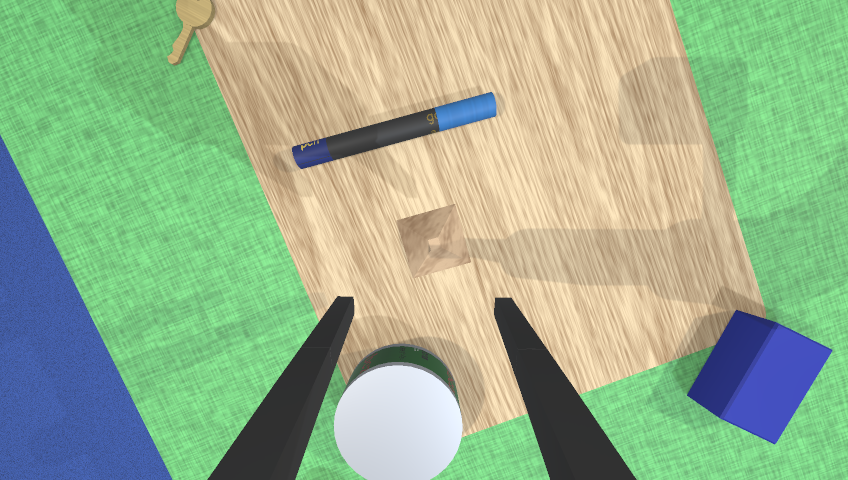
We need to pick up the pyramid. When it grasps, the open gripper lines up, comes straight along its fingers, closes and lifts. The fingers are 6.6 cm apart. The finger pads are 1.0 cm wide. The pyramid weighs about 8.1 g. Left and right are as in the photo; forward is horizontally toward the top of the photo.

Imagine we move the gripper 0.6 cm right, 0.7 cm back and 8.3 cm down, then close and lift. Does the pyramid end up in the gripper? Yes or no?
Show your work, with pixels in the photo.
Open fingertips: (387, 281) and (478, 281)
Their height above the table: 0.5 cm
Way in: clear.
Between the pads: nothing. They close 0.3 cm short of it.
Answer: No
